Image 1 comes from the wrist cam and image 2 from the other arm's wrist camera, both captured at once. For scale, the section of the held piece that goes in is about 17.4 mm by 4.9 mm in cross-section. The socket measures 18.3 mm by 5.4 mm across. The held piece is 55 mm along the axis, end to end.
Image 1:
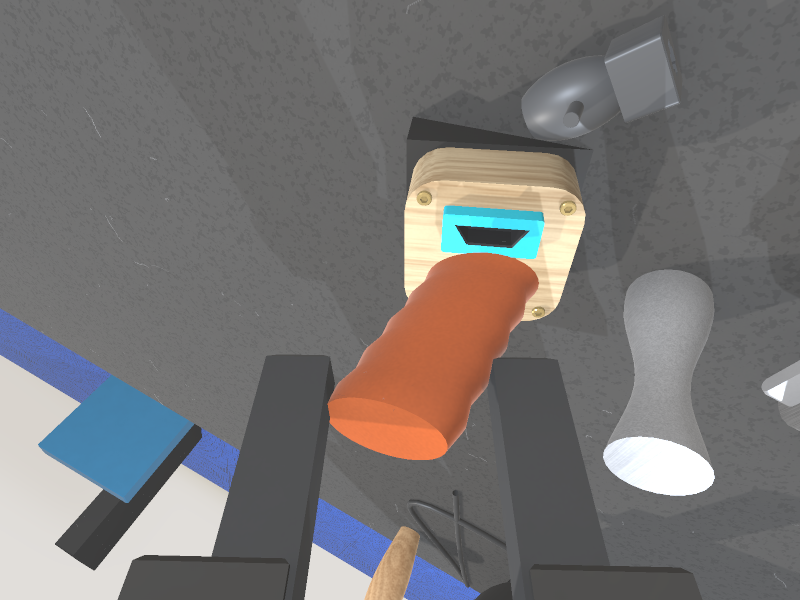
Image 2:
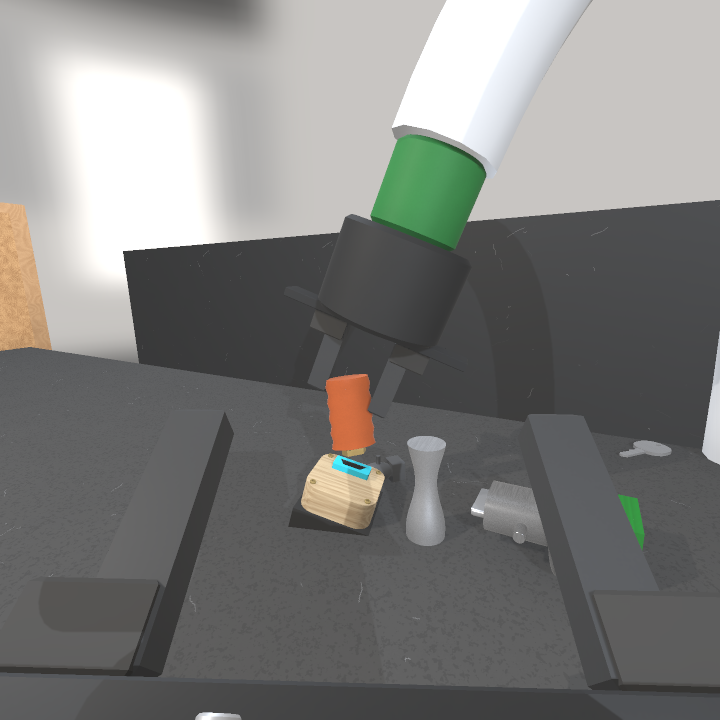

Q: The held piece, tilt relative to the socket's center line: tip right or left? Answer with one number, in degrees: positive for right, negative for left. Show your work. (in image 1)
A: Tip at (488, 267)
50 mm back along its center line: (395, 407)
If it were straight, that would be at (486, 441)
The difference has a component of 91.6 px left
At about 5.22 px/mm, that's 91.6 / 5.22 = 17.5 mm
Its back end leans asin(17.5 / 50) = 20° that way, so its tip points right
So: 20
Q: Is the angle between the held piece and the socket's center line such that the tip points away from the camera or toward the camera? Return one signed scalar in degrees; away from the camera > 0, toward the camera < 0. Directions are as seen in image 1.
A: 5
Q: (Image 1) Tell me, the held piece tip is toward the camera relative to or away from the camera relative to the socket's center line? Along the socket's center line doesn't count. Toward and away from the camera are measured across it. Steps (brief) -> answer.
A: Image 1: tip at (488, 267), socket at (490, 237)
Image 2: tip at (355, 454), socket at (352, 465)
Let g be the gap along the axis, d the offset away from image 1's camera, and s the offset to the right in image 1
s ≈ -0.5 mm
In image 1 it looks 7.9 mm out along the axis: 0.61 g + 0.8 d = 7.9
In image 2 it looks 7.5 mm out along the axis: 0.87 g - 0.49 d = 7.5
Solving: g = 9.9 mm, d = 2.3 mm
So: away
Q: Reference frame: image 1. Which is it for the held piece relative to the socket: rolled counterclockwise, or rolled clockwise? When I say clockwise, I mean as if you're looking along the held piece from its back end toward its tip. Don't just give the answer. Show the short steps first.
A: Across its tip, its midline runs from (485, 260) to (491, 275)
Matched to the socket, that would run from (489, 260) to (487, 274)
So it's rolled about 27° counterclockwise
So: counterclockwise
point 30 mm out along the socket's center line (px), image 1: (490, 317)
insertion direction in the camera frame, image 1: [0.14, -0.70, 0.70]
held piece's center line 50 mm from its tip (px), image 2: (347, 385)
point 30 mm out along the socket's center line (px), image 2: (363, 427)
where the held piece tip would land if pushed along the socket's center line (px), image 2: (351, 466)
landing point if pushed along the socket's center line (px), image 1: (488, 244)
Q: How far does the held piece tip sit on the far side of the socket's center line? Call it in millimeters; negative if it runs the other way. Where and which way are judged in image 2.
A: -2.4
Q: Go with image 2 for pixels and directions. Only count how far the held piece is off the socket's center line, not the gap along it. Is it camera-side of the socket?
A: Yes.
